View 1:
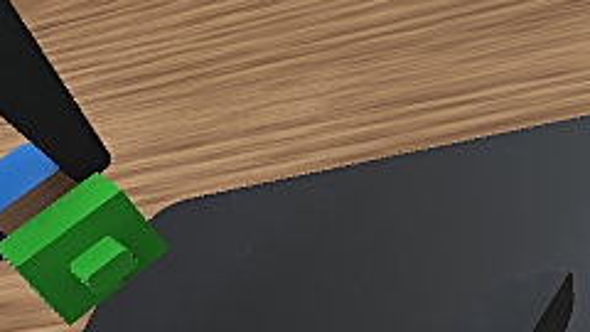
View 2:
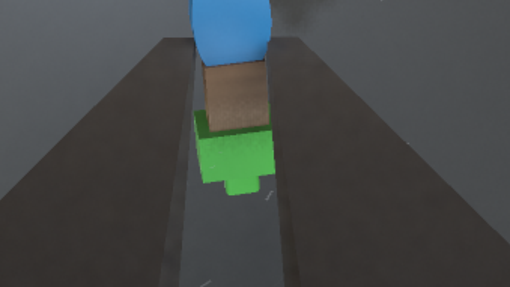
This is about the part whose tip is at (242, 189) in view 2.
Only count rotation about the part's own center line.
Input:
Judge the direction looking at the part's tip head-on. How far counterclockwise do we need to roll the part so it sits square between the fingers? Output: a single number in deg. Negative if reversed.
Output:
8
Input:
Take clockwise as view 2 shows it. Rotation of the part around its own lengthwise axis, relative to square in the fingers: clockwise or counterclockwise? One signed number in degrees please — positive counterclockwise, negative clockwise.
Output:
8
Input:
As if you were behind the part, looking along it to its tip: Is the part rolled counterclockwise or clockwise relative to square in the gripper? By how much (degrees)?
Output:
counterclockwise, 8 deg
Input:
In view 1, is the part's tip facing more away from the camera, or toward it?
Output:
toward
